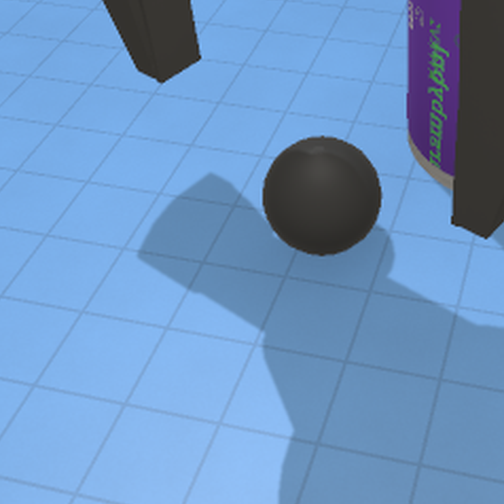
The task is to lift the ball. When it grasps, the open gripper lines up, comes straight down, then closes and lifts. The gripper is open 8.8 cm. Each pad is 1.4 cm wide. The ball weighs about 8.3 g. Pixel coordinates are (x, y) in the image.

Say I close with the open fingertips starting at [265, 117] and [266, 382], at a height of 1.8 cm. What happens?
It slips out as the fingers close.
